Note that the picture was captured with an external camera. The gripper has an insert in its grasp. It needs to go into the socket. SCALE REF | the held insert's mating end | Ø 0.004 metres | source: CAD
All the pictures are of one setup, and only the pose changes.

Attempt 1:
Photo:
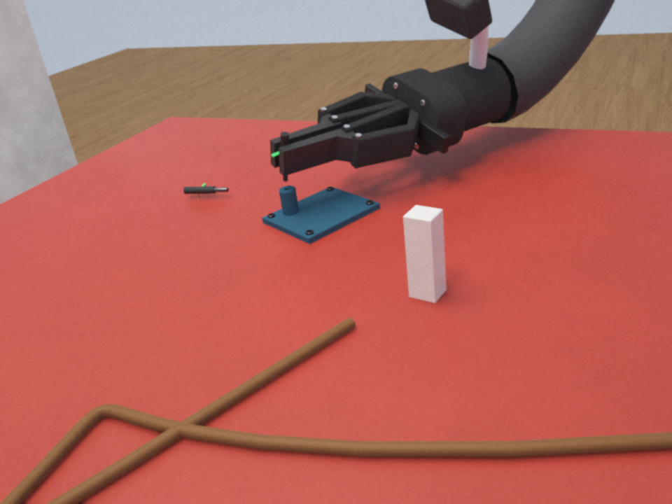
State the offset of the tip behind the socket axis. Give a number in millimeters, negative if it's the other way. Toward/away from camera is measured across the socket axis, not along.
1
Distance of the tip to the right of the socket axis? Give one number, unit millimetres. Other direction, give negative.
0
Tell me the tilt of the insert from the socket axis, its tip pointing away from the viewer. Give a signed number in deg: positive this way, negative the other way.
13.1
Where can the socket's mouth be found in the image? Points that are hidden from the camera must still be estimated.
(287, 188)
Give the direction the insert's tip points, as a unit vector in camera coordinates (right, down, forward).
[-0.04, 0.76, 0.65]

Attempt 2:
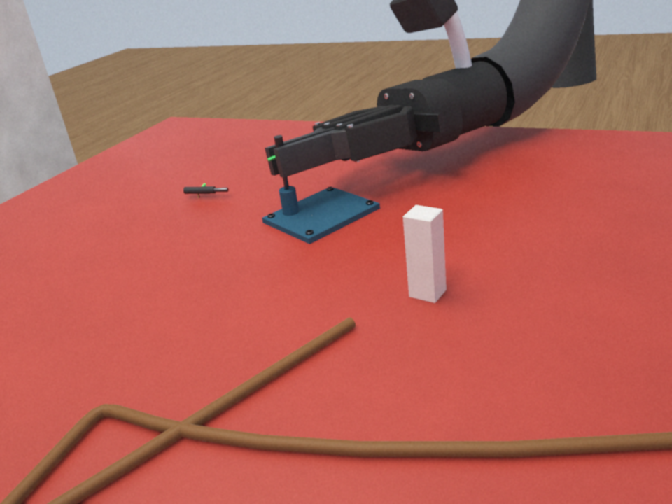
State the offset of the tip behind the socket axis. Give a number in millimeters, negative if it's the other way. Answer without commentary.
0
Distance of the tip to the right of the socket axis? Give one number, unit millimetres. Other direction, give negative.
0
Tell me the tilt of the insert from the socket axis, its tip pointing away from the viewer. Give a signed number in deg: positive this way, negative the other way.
0.0
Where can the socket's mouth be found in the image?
(287, 188)
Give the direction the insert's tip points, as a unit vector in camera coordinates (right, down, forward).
[0.12, 0.87, 0.48]

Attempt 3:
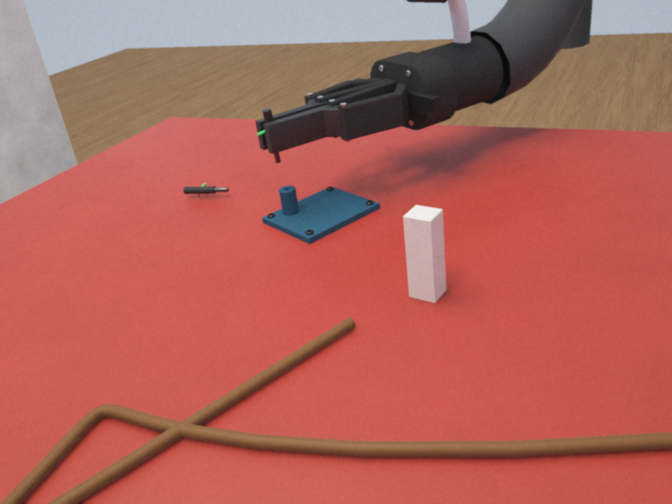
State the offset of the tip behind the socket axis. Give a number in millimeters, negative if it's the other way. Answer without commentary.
-2
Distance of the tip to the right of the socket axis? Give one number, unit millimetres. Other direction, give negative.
-3
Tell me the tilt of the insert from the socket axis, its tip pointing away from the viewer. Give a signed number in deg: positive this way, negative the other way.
1.5
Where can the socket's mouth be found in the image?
(287, 188)
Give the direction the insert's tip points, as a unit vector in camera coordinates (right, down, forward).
[0.16, 0.85, 0.50]
